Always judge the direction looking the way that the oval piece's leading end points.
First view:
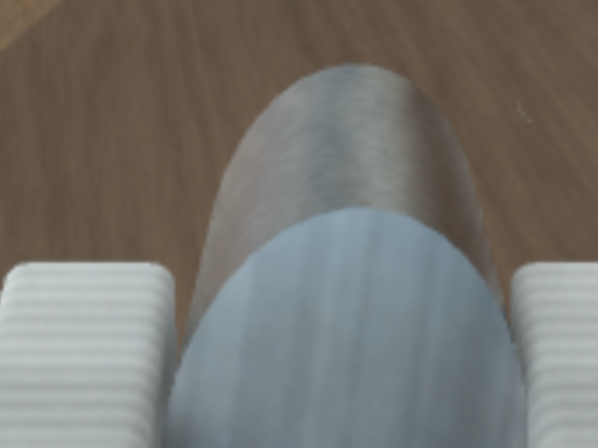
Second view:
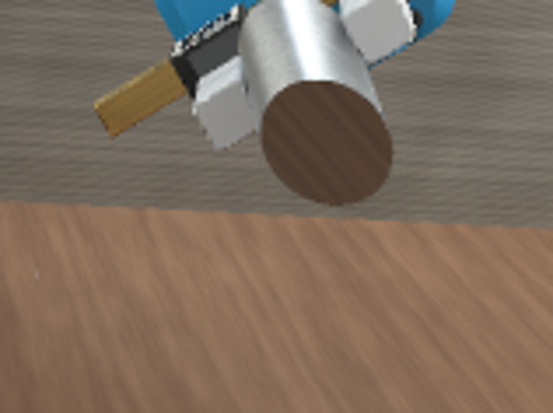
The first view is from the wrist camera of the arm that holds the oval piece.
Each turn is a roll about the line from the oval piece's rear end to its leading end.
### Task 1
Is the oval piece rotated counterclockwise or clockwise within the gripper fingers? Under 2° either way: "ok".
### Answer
Clockwise
